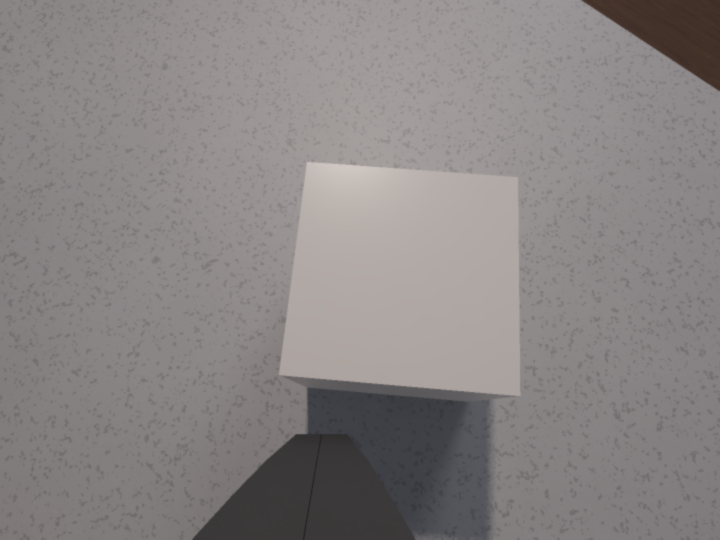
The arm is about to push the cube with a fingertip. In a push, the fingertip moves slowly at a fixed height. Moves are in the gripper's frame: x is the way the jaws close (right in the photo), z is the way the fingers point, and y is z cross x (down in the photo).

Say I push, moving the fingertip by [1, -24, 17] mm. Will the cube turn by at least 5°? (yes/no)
yes

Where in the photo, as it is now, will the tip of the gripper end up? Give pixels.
[330, 323]

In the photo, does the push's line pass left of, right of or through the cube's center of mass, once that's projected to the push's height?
Left of it

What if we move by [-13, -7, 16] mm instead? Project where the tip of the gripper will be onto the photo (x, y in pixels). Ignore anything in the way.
[278, 380]

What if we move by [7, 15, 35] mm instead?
[353, 409]
